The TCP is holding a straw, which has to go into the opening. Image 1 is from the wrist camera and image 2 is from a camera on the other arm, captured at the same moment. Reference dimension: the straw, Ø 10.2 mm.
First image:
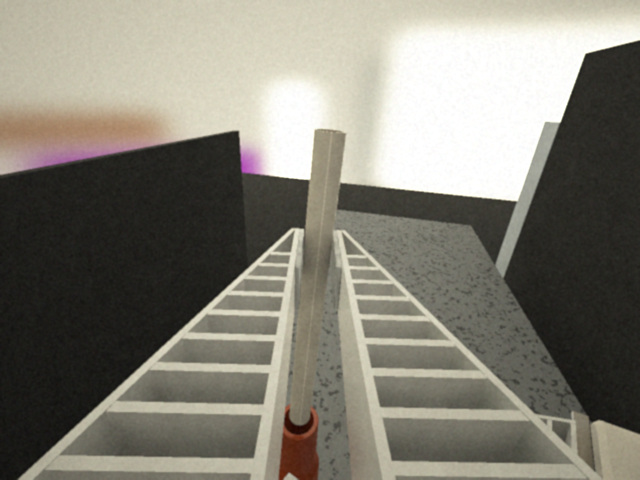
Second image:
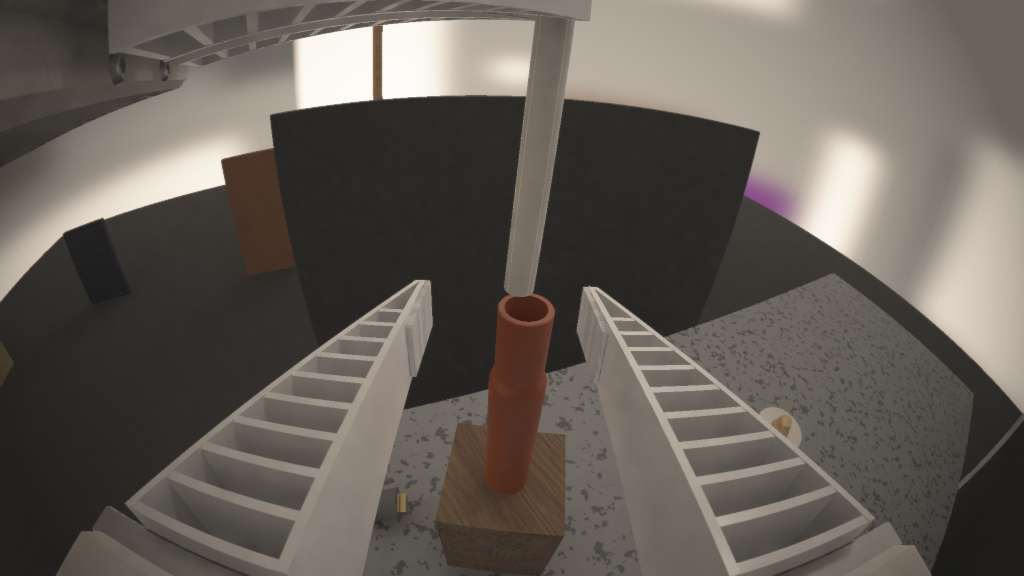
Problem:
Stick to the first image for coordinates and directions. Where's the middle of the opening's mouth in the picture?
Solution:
(298, 419)
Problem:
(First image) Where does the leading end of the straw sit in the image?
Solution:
(299, 415)
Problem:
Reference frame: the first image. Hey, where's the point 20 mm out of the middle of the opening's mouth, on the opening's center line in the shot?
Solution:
(299, 393)
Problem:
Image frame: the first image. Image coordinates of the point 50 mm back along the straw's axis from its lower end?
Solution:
(307, 338)
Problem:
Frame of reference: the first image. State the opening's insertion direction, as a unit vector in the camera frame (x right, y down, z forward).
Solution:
[-0.05, 0.90, 0.43]
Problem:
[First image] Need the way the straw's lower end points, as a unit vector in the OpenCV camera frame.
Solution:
[-0.10, 0.90, 0.42]
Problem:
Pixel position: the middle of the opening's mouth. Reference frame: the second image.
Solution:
(526, 307)
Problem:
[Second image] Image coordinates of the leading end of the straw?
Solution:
(518, 287)
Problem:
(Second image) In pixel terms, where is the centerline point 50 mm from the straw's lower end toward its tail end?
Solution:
(538, 143)
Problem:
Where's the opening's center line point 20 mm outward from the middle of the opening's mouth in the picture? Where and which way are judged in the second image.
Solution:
(531, 260)
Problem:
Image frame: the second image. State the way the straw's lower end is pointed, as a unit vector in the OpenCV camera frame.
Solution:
[-0.10, 0.79, 0.60]
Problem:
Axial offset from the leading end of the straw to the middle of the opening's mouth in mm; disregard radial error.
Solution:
10.8 mm
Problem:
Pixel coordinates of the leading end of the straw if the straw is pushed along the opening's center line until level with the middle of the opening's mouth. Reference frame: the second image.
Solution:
(516, 313)
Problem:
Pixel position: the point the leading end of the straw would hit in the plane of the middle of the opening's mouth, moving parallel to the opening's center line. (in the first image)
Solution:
(299, 428)
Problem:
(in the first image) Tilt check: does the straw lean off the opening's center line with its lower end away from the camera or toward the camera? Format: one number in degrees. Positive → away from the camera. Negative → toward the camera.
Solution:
0
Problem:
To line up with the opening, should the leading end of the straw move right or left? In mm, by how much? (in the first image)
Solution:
Left, 0.4 mm
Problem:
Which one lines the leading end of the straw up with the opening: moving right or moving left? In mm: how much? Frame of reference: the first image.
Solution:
Left, 0.4 mm
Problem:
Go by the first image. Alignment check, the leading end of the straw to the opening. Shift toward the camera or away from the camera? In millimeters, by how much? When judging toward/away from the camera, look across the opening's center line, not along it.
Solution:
Away, 5.0 mm
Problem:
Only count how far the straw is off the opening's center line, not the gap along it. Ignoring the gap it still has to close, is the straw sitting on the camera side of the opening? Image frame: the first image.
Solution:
Yes
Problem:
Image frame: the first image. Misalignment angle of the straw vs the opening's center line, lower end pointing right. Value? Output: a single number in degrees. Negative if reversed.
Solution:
-3
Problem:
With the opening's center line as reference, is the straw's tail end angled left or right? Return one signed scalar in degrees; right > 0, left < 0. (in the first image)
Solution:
3
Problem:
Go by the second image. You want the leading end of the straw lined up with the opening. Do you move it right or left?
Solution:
Right
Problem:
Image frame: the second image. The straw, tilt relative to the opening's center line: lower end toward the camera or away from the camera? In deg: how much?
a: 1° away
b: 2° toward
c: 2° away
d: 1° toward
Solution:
c
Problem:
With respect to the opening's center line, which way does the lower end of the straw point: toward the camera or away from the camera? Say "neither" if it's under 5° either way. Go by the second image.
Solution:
neither
